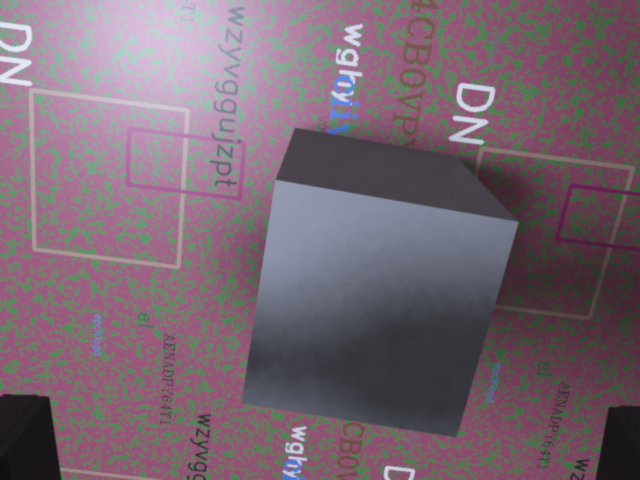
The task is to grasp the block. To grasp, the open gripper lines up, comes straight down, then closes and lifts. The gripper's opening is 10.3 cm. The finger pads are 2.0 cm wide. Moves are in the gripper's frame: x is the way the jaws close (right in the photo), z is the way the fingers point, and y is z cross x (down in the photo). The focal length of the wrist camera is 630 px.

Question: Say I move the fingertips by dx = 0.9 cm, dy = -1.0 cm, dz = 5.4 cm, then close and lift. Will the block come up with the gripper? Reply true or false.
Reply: true

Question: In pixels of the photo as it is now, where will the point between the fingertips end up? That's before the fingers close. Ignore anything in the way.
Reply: (363, 287)
